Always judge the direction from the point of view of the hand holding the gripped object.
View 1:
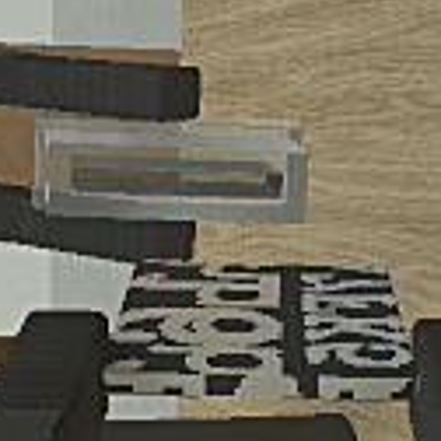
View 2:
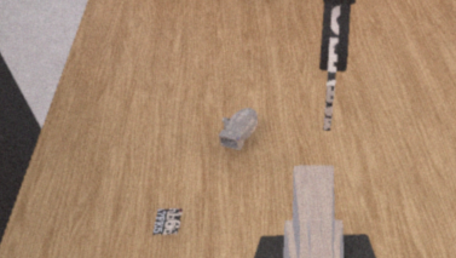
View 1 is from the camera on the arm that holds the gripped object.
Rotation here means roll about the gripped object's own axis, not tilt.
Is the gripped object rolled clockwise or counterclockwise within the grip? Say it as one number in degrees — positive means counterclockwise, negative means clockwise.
0
